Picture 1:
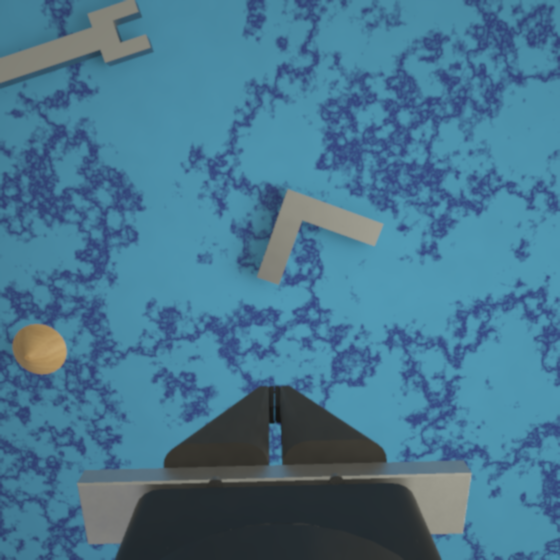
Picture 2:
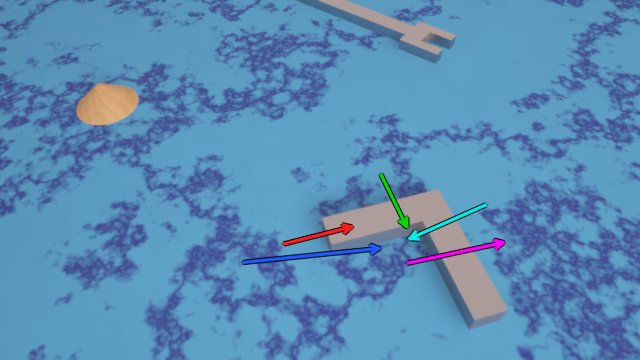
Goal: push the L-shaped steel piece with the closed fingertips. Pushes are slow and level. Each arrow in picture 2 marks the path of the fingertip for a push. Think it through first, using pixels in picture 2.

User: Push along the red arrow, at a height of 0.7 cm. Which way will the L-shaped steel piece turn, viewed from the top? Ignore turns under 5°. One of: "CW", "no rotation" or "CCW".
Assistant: Center of mass: [418, 241]
Path: [284, 243] to [351, 226]
Looking along the push, its line passes 2.0 cm left of the center of mass.
Pushing on the left turns it clockwise.
Answer: CW
